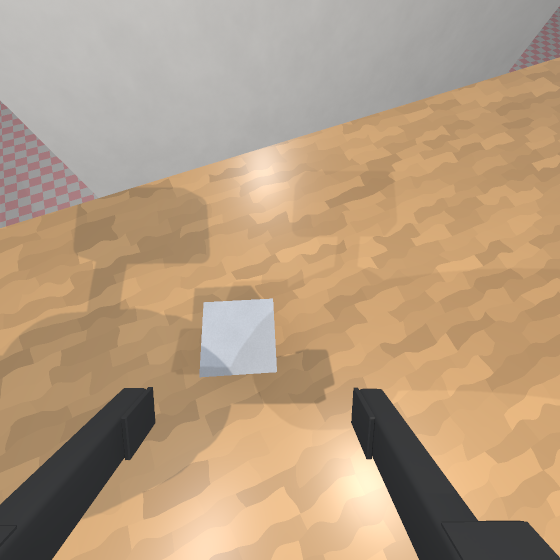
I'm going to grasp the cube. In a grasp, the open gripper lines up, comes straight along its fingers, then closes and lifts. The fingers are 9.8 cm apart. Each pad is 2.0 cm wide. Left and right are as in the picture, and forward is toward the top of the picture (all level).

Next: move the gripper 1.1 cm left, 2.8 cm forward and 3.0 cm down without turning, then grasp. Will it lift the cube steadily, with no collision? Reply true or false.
true

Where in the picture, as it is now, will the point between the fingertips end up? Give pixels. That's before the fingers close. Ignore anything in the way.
[242, 350]
